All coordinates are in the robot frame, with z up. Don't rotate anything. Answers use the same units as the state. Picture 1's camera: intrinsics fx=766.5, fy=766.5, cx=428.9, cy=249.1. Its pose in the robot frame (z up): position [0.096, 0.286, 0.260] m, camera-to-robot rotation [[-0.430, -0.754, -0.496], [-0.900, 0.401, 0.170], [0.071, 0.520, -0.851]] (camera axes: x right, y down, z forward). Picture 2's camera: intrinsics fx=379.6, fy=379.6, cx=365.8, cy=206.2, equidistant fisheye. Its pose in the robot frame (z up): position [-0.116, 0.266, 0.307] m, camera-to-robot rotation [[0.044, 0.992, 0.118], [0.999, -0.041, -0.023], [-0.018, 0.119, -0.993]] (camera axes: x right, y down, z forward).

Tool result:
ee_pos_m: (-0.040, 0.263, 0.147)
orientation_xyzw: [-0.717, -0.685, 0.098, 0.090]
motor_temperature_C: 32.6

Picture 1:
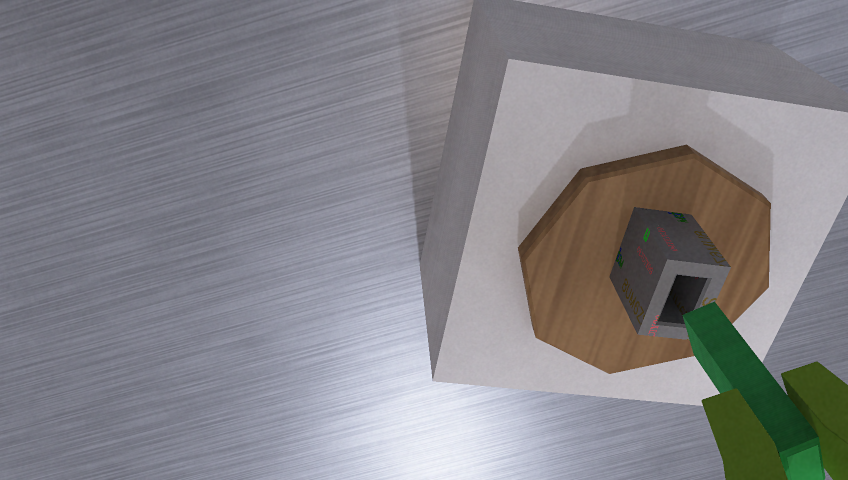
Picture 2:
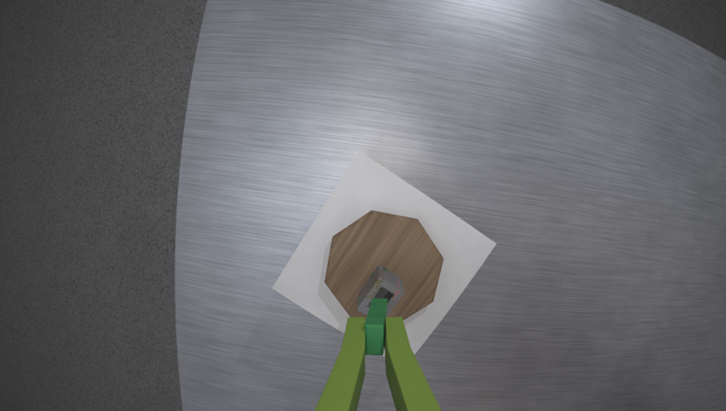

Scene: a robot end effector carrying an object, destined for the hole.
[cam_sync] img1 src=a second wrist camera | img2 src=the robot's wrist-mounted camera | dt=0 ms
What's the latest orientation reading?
[-0.717, -0.685, 0.098, 0.090]
